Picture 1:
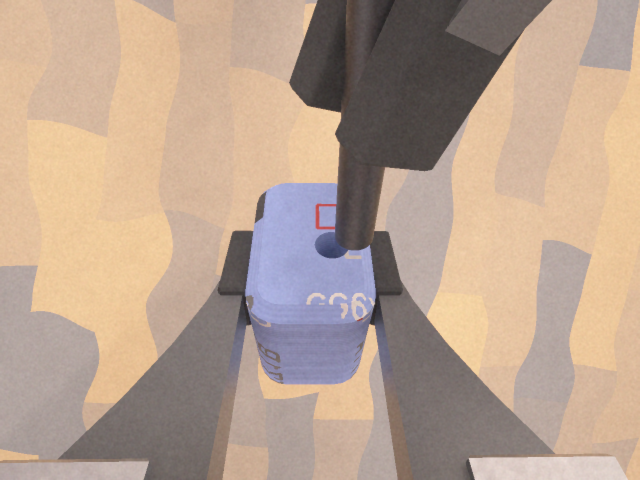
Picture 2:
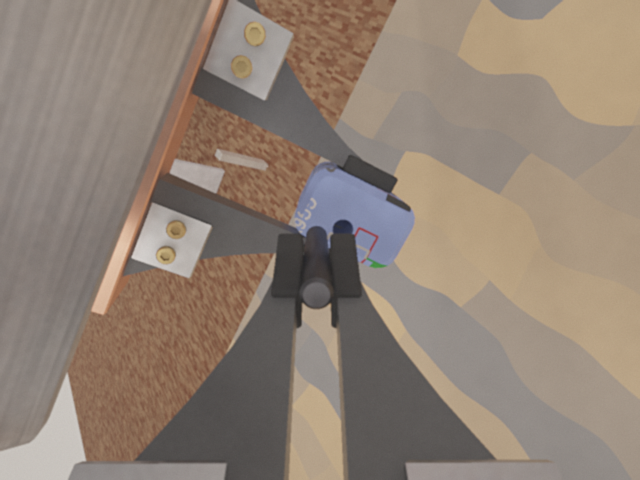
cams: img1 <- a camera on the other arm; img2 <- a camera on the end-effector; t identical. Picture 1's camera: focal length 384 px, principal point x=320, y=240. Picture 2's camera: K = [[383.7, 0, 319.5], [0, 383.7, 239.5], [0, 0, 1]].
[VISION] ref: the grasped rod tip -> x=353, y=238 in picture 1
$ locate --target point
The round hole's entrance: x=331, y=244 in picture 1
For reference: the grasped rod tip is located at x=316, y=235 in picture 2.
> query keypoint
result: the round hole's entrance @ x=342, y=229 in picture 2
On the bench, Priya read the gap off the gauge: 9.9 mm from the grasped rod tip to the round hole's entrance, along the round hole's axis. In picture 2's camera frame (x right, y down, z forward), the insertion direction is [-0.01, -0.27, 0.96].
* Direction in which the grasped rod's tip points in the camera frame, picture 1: [-0.01, 0.64, 0.77]
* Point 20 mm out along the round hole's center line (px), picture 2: x=348, y=250
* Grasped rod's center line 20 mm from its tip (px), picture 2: x=316, y=258
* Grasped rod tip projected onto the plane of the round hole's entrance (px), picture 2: x=316, y=226
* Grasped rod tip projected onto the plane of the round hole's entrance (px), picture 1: x=348, y=278
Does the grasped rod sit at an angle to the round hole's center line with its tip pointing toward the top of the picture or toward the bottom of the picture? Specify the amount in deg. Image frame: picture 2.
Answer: 1 deg down
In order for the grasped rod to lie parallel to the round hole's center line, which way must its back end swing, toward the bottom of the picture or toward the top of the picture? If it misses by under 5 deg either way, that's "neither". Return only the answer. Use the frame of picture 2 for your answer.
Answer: neither
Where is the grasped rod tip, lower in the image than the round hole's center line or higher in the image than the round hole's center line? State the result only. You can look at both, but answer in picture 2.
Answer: Higher
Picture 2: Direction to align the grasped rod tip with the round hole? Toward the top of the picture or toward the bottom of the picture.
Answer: Down
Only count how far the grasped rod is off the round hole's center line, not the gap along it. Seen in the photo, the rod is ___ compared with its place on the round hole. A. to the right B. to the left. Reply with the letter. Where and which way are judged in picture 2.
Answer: B
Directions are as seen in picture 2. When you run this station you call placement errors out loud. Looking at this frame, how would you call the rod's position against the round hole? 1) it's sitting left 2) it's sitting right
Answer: 1
